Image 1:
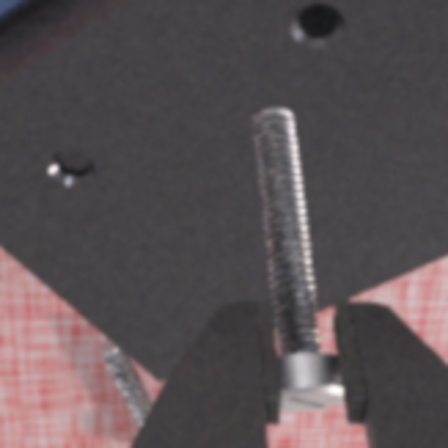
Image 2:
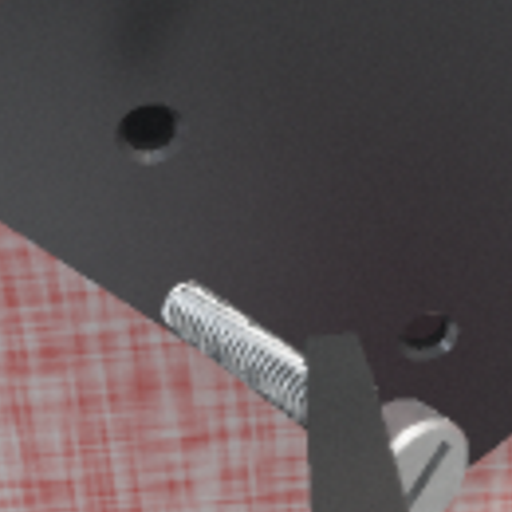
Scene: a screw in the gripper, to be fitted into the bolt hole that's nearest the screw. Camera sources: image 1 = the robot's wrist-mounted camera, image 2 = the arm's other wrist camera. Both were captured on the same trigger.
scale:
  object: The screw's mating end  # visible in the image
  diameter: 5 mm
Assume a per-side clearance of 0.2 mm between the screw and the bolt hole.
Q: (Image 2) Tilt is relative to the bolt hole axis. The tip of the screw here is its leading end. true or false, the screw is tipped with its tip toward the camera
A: false

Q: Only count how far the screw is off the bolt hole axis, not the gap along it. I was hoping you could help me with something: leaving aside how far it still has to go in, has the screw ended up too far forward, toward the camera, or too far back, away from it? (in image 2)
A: back

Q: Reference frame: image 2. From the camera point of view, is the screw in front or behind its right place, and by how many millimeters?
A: Behind, 4.9 mm

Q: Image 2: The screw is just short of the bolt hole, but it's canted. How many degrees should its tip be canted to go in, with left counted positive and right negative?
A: -24°

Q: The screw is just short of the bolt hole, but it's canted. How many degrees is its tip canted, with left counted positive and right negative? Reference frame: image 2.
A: +24°
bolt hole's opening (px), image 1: (317, 25)
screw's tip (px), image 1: (272, 117)
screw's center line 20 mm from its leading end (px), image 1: (291, 273)
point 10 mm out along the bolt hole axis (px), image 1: (316, 70)
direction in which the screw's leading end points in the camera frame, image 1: [-0.08, -0.91, 0.40]
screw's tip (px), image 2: (184, 305)
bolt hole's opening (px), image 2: (151, 134)
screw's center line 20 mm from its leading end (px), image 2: (310, 396)
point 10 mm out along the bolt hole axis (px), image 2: (166, 193)
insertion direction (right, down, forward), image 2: [-0.17, -0.63, 0.76]
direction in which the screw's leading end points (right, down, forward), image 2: [-0.53, -0.36, 0.77]
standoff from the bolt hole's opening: 20.6 mm
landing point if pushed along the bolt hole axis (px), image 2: (151, 175)
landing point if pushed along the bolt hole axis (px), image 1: (280, 20)

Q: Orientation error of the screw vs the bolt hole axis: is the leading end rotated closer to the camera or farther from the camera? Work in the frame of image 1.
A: closer

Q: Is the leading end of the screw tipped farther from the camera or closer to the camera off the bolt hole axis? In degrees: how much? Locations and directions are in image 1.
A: 24 deg closer
